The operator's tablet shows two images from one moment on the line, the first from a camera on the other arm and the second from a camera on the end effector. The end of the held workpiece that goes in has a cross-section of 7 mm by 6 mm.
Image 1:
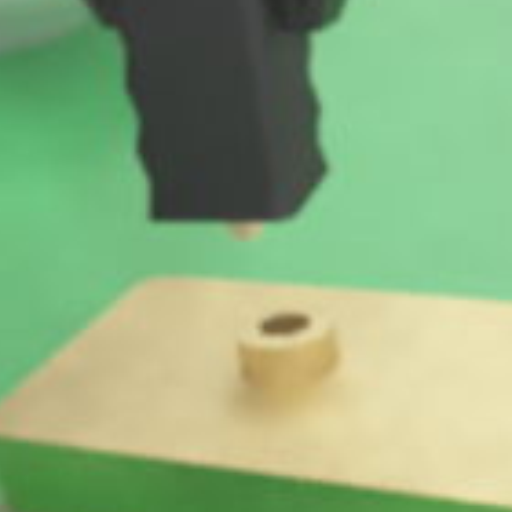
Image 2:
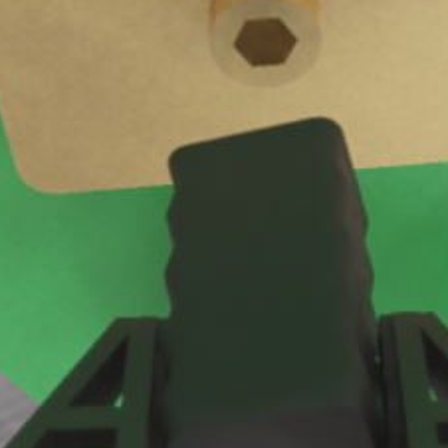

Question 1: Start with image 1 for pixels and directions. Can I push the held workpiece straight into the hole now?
No. Twist the held workpiece 8.8 degrees clockwise, as seen from its tail end. Shift the held workpiece 3 mm right and 4 mm away from the camera. Then guide it straight in.
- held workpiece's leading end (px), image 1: [246, 235]
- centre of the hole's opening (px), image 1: [284, 324]
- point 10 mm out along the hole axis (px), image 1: [273, 253]
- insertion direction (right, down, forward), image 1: [0.18, 0.86, 0.48]
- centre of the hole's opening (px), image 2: [265, 42]
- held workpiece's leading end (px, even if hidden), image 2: [268, 160]
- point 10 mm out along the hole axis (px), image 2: [266, 96]
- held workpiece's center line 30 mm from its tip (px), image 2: [277, 363]
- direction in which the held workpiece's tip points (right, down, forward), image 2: [-0.03, -0.71, 0.70]
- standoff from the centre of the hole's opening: 15 mm
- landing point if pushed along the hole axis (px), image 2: [267, 78]
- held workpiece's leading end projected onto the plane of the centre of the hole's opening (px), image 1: [264, 342]
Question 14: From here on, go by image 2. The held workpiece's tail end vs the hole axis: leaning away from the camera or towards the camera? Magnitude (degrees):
towards, 0.1 degrees
